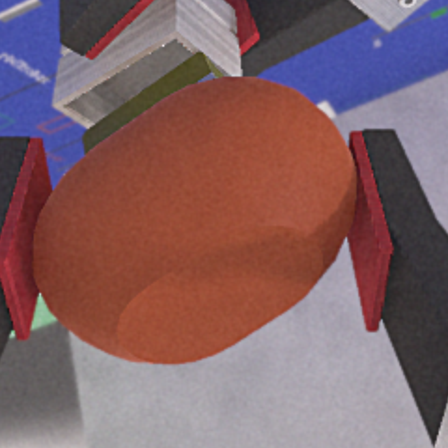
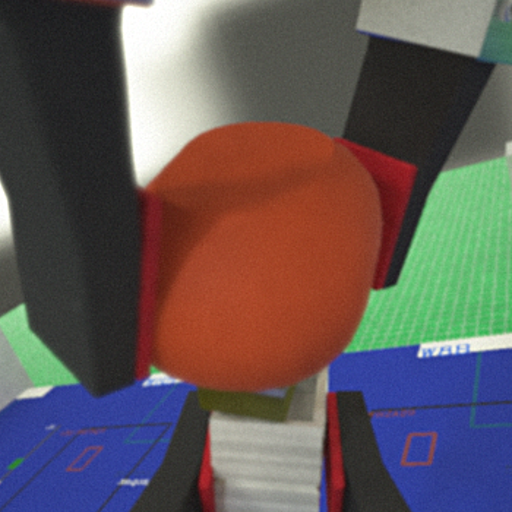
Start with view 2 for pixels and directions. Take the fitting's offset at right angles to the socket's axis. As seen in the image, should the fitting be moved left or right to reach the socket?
Right
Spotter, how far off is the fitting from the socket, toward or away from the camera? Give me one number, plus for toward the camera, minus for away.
+2.2 mm
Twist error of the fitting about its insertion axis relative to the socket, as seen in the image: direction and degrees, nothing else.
clockwise 7°
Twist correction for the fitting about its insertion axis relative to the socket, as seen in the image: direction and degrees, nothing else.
counterclockwise 7°
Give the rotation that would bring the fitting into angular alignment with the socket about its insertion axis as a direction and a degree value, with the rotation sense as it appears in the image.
anticlockwise 7 deg
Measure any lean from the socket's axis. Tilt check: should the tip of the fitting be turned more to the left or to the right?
left
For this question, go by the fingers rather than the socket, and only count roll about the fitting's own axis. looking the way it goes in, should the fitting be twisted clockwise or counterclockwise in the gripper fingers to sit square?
clockwise
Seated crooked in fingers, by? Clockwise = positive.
-32°
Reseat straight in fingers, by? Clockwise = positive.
+32°
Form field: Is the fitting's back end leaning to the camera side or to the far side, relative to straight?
The back end leans 16° to the camera side.
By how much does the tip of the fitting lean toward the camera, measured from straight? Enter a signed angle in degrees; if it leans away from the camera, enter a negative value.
-16°
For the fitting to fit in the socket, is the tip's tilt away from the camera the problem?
Yes
